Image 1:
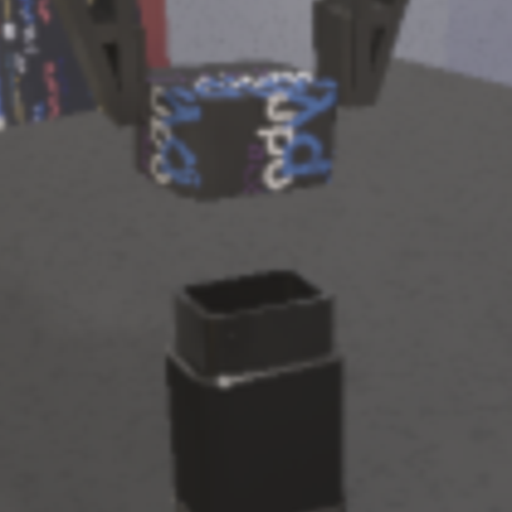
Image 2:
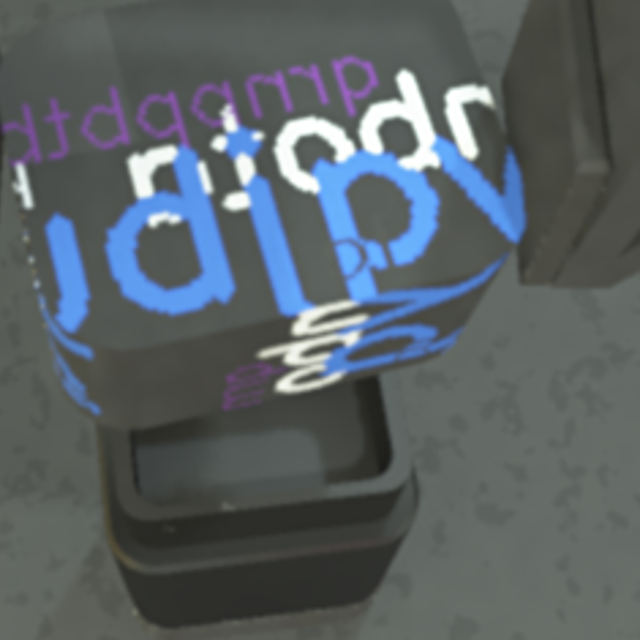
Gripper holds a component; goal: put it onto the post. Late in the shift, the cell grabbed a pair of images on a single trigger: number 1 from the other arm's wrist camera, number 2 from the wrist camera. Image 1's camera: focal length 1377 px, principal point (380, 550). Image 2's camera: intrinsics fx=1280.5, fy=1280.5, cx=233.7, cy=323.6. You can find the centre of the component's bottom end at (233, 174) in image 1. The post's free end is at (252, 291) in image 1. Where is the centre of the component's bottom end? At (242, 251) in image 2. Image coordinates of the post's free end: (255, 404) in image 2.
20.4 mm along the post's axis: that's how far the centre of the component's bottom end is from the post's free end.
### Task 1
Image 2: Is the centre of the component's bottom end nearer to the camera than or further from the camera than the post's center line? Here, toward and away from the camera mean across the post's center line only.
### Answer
Further
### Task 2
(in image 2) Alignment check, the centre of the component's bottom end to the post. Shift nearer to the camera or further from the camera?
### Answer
Nearer
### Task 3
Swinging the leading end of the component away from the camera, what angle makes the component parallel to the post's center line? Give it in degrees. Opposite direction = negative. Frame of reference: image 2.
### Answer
-1
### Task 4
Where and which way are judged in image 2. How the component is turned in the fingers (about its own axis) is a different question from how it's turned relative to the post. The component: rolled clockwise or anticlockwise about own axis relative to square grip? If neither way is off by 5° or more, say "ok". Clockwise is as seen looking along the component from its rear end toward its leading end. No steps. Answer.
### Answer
Anticlockwise
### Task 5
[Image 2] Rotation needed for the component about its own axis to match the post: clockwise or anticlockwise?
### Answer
Clockwise
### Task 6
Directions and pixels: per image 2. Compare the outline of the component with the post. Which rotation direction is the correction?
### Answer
Clockwise
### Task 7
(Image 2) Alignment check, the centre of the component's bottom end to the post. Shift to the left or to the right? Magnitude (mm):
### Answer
Right, 1 mm
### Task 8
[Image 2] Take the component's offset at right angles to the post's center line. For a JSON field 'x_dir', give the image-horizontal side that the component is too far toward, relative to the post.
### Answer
left
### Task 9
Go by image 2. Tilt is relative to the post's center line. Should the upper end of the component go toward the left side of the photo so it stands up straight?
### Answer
Yes
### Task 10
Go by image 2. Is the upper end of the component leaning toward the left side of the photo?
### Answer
No
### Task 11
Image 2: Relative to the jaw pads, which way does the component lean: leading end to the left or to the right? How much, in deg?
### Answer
Left, 3°
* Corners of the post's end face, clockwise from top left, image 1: (167, 286), (293, 264), (338, 296), (207, 320)
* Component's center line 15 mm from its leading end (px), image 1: (235, 88)
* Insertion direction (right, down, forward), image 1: [-0.02, 0.85, 0.53]
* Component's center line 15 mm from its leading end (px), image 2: (257, 153)
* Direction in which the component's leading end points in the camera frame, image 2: [-0.06, 0.37, 0.93]
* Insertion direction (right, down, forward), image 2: [0.00, 0.38, 0.92]
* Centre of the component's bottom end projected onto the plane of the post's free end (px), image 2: (241, 350)
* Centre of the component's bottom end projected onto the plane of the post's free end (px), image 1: (237, 282)
